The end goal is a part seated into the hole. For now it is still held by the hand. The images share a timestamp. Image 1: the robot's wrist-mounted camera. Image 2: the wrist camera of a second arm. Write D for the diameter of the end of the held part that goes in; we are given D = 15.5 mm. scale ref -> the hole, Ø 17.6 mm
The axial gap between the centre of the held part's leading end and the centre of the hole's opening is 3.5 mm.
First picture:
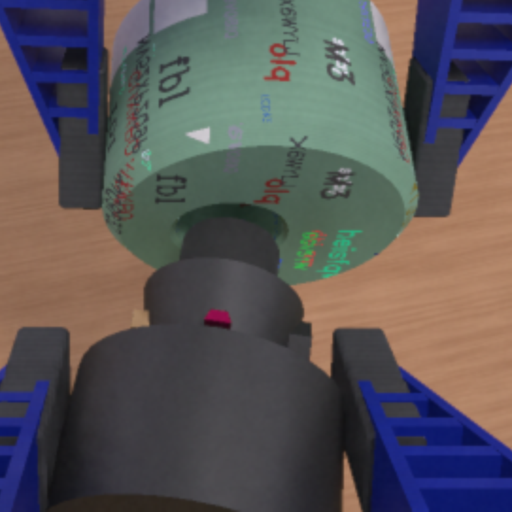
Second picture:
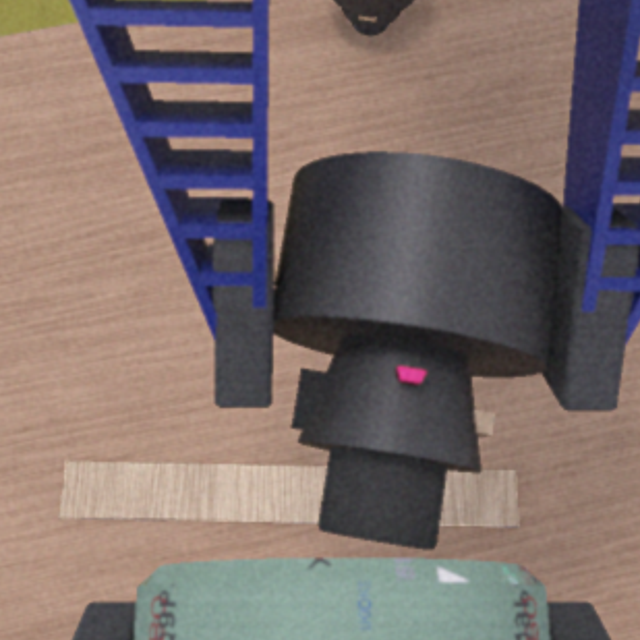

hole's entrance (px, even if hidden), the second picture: (375, 569)
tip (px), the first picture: (231, 245)
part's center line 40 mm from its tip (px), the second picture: (420, 242)
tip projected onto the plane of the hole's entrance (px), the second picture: (376, 568)
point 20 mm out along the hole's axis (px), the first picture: (233, 353)
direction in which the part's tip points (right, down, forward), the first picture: [0.15, -0.68, 0.71]
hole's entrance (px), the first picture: (229, 233)
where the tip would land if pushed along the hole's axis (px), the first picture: (230, 225)
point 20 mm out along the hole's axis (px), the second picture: (372, 416)
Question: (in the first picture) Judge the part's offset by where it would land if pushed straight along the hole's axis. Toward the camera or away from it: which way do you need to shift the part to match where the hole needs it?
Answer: Away
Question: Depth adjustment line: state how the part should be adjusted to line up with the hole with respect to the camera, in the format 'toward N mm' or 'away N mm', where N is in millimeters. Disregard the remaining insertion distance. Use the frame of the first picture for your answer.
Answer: away 2.4 mm
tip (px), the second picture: (376, 540)
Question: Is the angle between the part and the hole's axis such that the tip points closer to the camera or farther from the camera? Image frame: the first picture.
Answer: farther
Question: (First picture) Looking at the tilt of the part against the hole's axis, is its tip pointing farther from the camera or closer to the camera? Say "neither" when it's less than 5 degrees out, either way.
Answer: farther
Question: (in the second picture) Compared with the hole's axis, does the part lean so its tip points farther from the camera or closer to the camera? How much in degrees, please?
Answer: farther, 6 degrees
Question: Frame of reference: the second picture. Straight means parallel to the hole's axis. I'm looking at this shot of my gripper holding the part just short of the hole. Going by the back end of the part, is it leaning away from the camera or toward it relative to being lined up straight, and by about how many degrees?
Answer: Toward the camera, 6°
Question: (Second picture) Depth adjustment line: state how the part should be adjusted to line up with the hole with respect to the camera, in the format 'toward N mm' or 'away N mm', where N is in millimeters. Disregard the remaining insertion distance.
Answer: away 2.4 mm
